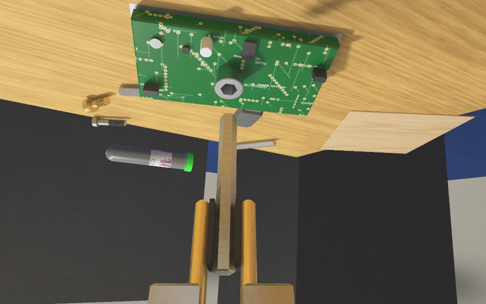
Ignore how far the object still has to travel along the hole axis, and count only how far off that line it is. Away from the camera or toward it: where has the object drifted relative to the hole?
Toward it
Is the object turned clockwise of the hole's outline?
No.
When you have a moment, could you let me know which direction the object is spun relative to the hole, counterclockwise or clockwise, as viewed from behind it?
Counterclockwise
